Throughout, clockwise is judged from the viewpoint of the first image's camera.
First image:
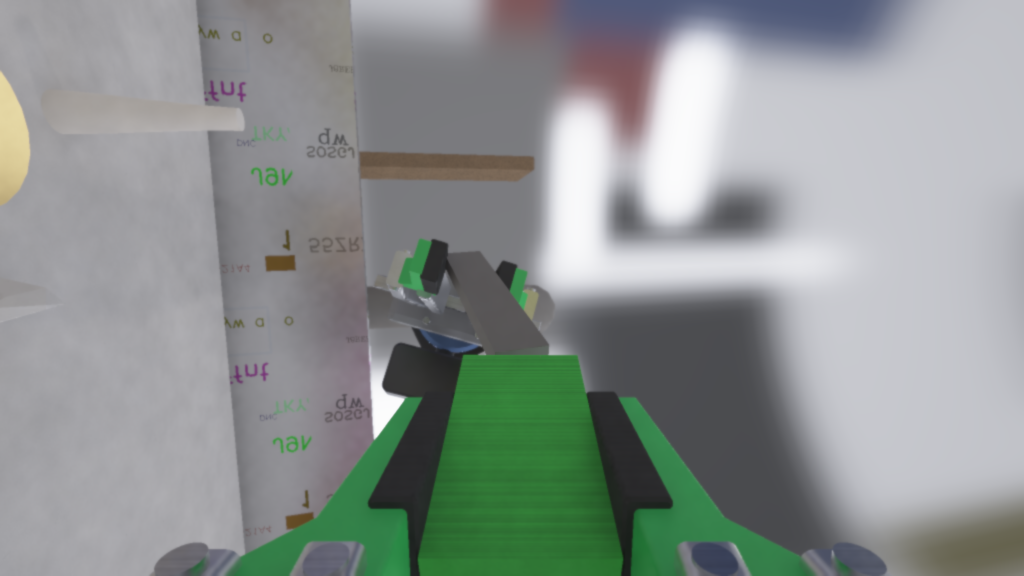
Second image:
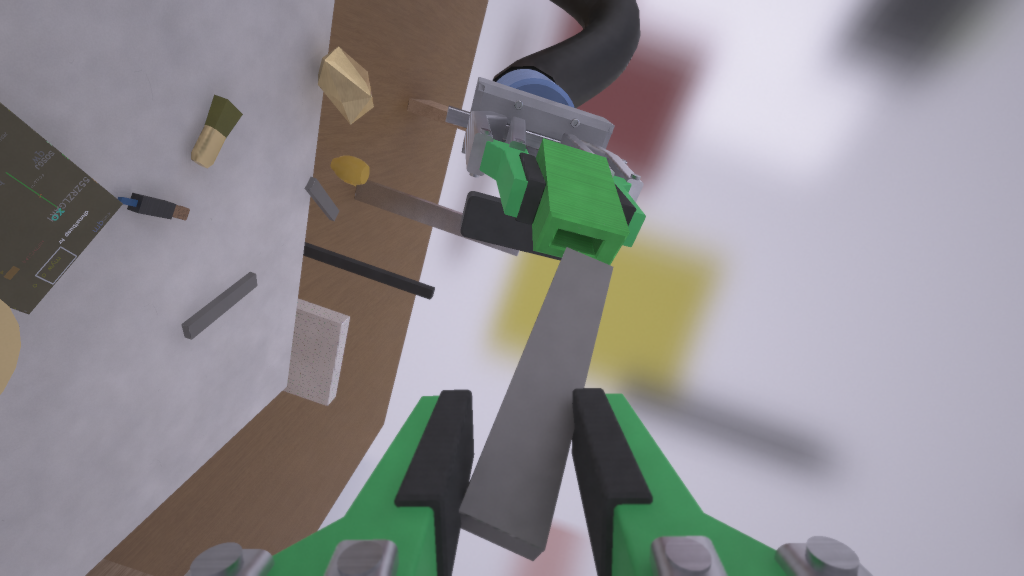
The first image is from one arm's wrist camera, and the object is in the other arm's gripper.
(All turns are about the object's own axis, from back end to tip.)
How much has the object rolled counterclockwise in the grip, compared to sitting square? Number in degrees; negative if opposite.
+16.9
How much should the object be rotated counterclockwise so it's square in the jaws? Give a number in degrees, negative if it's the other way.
-16.9
